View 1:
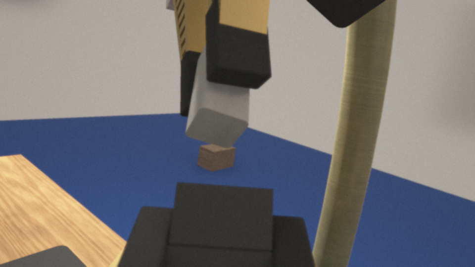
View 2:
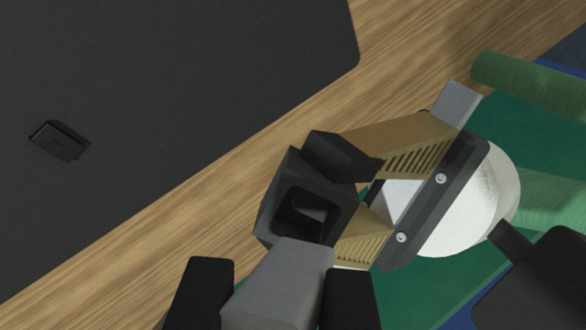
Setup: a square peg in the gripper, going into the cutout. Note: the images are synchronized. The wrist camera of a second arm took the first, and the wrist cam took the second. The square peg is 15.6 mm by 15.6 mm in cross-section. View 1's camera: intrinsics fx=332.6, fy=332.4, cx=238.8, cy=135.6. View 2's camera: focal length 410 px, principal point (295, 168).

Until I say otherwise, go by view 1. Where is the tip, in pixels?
(216, 129)

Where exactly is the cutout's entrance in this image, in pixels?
(224, 194)

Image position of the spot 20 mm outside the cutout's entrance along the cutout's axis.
(229, 130)

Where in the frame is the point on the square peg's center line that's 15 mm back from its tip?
(220, 93)

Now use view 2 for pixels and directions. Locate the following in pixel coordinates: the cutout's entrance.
(304, 219)

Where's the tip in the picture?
(303, 268)

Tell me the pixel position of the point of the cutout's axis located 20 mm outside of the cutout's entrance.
(303, 255)

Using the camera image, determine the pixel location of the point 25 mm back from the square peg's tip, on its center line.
(271, 324)

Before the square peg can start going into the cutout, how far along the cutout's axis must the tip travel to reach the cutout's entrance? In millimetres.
19.3 mm

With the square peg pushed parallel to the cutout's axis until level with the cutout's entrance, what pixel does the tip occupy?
(304, 232)

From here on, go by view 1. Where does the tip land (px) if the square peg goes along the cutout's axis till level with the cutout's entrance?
(210, 192)

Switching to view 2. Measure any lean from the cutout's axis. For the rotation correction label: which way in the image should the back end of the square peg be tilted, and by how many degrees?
Right, 14°

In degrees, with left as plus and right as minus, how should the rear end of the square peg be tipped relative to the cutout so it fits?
-14°

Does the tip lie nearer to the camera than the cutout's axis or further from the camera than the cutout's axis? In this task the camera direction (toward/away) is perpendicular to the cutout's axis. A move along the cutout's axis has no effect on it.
further

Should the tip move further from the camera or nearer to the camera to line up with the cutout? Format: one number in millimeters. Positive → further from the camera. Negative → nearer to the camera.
-4.5

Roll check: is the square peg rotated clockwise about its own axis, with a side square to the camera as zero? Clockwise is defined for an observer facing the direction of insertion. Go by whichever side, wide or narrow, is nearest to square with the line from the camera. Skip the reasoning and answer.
no

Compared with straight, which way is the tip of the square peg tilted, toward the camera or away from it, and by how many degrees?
Away from the camera, 6°

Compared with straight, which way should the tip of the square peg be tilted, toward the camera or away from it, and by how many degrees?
Toward the camera, 6°

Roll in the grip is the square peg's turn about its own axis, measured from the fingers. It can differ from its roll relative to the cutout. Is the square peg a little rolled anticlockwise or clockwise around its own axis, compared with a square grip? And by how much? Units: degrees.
clockwise, 1 deg

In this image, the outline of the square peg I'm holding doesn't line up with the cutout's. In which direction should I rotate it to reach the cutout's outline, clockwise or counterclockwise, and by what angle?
Clockwise, 21°.
